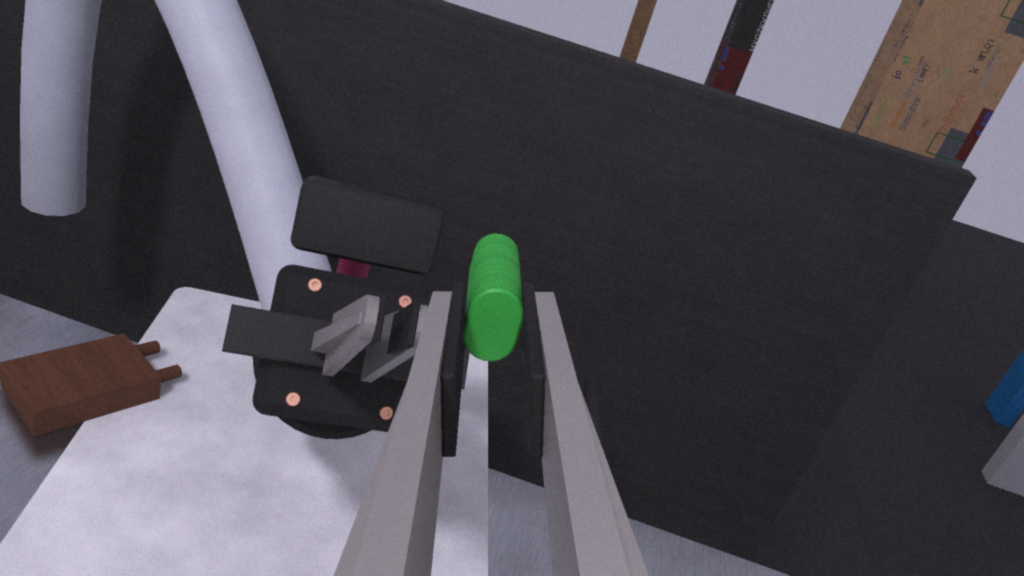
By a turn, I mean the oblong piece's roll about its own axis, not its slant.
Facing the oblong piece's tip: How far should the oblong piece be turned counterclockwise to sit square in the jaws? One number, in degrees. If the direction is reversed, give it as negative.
-14
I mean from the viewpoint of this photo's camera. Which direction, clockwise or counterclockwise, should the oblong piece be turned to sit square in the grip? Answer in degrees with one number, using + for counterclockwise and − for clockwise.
14
